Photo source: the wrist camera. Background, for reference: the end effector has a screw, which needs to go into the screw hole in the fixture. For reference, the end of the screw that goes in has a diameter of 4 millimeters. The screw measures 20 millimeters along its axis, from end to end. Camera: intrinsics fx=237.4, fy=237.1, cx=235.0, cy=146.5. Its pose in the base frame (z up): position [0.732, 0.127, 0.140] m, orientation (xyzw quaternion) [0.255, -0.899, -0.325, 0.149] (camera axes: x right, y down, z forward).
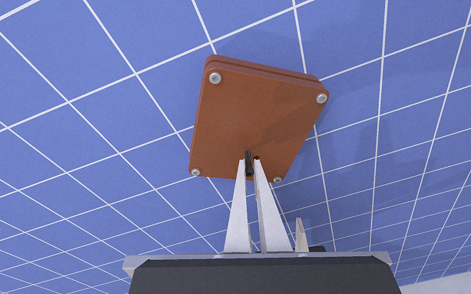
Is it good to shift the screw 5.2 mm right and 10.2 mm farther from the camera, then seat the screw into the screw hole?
No. Swing the screw's tail end 5° right and 3° closer to the camera, pivoting on its tip. Then make that move, and slide it straight in.

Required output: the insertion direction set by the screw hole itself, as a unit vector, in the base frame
[0.00, 0.00, -1.00]

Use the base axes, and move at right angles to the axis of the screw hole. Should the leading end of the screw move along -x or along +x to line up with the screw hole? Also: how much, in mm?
-x, 10.9 mm

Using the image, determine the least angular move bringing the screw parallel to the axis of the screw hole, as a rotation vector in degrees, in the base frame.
[6, -2, 0]

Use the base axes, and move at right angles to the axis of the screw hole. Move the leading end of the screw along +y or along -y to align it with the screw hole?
+y

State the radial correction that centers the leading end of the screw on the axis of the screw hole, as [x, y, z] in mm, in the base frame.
[-10.9, 3.4, 0.0]

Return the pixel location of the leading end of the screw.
(247, 151)

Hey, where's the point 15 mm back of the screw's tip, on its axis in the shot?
(248, 168)

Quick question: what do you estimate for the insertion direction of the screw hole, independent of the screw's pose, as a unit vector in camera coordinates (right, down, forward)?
[-0.10, -0.66, 0.75]

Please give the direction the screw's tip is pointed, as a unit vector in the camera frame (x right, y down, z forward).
[-0.02, -0.71, 0.70]

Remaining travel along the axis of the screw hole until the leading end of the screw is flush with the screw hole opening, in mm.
1.6 mm

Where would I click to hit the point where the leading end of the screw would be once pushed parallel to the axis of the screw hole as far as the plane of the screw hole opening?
(247, 150)

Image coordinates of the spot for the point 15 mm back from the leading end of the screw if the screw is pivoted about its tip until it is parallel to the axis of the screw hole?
(250, 167)

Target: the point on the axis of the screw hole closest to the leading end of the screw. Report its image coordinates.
(257, 160)
